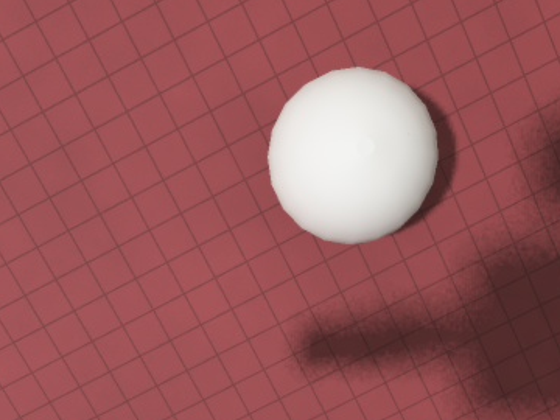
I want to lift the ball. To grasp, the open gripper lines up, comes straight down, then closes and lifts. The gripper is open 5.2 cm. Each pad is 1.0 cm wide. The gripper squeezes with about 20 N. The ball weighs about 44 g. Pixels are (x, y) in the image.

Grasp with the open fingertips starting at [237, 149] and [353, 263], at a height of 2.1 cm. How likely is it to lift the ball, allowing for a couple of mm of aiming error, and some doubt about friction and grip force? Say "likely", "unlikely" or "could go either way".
could go either way
